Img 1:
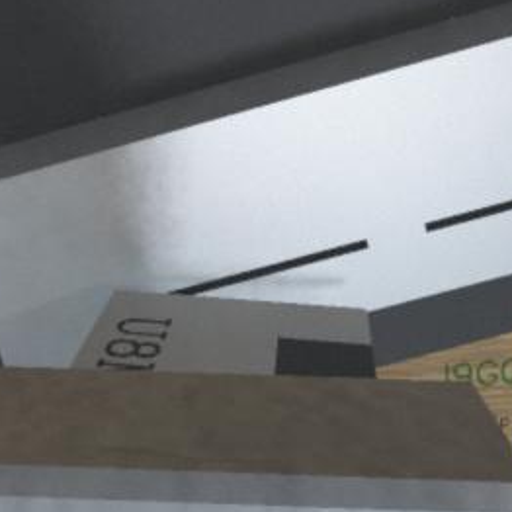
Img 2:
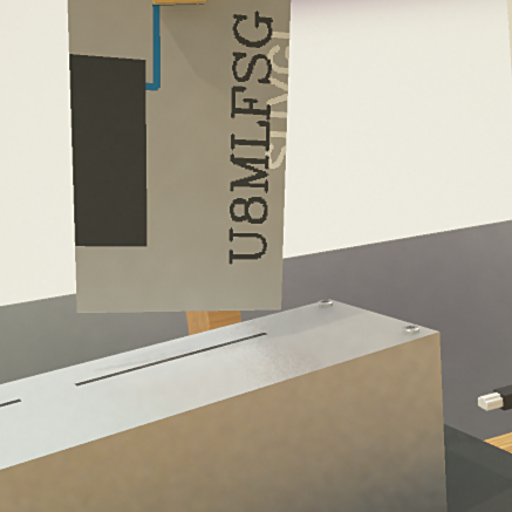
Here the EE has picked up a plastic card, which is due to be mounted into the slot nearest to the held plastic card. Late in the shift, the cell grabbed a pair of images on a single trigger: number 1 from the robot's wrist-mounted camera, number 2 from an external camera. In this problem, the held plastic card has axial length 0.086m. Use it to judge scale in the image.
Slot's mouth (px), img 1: (249, 275)
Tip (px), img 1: (238, 300)
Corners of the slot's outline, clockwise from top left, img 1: (132, 301), (366, 238), (368, 248), (135, 310)
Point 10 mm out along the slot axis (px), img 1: (253, 290)
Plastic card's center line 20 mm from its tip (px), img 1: (229, 341)
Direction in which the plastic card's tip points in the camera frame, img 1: [0.14, -0.25, 0.96]
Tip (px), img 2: (182, 311)
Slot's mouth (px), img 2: (177, 357)
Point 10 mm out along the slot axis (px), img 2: (172, 321)
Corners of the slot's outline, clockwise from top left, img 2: (74, 383), (263, 332), (267, 334), (77, 386)
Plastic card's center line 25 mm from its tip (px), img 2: (182, 216)
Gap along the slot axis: 12 mm
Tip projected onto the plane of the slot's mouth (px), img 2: (189, 353)
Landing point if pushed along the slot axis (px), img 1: (235, 281)
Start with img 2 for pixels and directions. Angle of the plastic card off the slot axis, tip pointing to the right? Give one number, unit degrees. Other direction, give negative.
-8
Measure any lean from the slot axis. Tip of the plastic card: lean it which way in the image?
Right
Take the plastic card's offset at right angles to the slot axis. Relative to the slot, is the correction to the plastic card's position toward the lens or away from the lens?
Toward the lens
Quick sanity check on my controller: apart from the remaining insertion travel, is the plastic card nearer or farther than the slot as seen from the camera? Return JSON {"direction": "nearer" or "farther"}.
{"direction": "farther"}
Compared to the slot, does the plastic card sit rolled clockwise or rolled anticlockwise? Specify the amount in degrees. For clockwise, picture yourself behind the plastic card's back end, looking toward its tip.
17° clockwise
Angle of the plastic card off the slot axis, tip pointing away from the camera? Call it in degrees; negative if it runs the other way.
-3
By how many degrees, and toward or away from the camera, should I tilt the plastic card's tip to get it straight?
3 degrees, away from the camera.
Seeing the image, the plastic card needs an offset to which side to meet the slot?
The left
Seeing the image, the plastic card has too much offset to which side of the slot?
The right
